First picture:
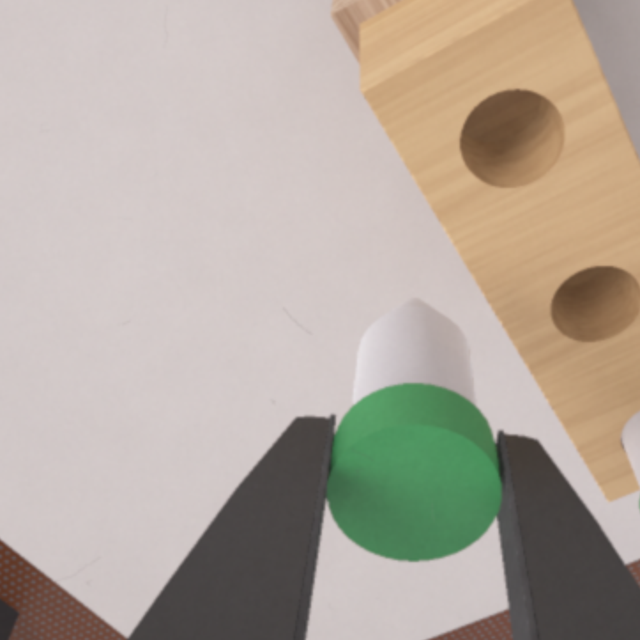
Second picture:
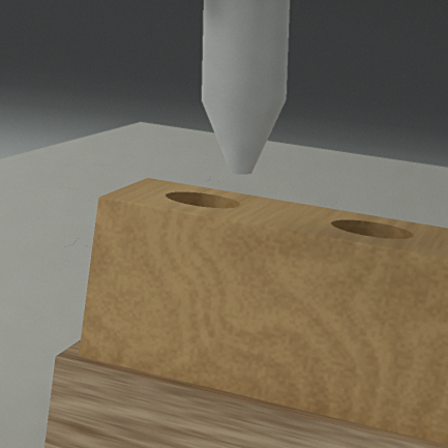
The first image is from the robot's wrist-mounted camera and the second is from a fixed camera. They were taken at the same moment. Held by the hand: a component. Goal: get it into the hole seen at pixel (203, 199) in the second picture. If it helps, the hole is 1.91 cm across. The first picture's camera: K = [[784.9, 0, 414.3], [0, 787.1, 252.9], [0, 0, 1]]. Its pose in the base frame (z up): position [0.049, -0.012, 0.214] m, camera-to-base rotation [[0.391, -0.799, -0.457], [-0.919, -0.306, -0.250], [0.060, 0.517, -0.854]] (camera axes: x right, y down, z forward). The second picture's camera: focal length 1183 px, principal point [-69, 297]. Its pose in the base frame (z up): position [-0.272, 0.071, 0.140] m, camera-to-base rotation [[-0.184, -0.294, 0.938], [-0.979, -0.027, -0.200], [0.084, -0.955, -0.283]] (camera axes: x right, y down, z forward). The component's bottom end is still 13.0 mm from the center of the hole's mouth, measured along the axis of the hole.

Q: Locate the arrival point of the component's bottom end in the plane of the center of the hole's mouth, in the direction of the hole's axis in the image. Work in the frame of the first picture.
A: [410, 270]
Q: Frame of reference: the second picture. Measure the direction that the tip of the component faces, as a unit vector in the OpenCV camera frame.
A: [0.03, 0.97, 0.22]
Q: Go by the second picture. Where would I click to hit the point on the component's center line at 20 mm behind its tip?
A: [243, 83]
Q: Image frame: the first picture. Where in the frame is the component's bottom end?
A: [414, 308]
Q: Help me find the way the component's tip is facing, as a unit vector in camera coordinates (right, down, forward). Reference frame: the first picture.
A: [0.00, -0.42, 0.91]
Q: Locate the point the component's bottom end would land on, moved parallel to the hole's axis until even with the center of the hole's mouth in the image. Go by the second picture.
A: [232, 228]
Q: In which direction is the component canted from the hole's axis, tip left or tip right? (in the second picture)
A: Right
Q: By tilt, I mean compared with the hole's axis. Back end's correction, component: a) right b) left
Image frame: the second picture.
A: a
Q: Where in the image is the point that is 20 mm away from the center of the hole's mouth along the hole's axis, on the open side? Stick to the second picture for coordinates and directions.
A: [214, 122]
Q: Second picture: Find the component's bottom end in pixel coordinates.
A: [241, 173]
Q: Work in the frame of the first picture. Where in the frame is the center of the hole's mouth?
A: [512, 140]
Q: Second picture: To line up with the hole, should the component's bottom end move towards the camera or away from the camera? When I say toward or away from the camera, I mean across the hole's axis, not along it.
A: Away
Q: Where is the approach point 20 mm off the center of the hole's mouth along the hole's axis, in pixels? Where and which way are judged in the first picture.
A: [533, 190]
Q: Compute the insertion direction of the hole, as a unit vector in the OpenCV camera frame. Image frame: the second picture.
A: [-0.08, 0.96, 0.28]
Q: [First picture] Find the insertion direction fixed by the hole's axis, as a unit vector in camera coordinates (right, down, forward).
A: [-0.06, -0.52, 0.85]
